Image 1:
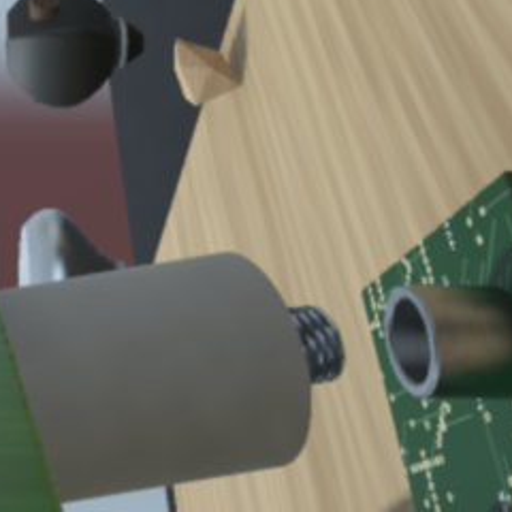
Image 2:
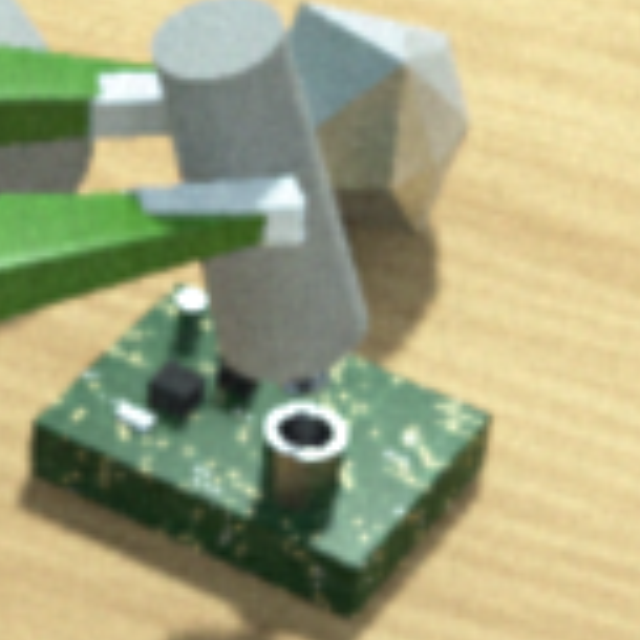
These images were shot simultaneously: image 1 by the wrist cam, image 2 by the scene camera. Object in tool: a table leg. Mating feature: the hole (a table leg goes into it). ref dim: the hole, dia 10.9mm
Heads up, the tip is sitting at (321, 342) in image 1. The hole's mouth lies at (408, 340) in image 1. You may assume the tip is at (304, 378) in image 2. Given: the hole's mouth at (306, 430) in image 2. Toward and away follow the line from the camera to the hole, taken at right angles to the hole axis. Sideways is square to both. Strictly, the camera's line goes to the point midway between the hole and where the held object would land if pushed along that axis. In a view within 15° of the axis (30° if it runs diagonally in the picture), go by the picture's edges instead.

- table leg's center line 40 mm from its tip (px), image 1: (42, 389)
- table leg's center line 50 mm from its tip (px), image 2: (248, 161)
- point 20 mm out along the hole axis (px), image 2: (316, 341)
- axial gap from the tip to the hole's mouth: 12 mm
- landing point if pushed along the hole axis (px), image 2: (298, 433)
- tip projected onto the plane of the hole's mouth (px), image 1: (414, 343)
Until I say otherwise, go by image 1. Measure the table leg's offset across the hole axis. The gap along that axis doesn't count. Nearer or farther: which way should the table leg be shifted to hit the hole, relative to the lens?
Farther
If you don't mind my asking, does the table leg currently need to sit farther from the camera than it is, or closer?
farther
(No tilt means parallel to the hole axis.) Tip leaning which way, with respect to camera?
Away from the camera.
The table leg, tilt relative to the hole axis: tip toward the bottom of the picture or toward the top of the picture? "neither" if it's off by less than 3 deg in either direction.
up
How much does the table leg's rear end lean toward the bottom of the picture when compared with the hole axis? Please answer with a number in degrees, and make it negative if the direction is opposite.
8
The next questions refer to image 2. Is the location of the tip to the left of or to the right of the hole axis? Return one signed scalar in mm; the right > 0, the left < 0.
-1
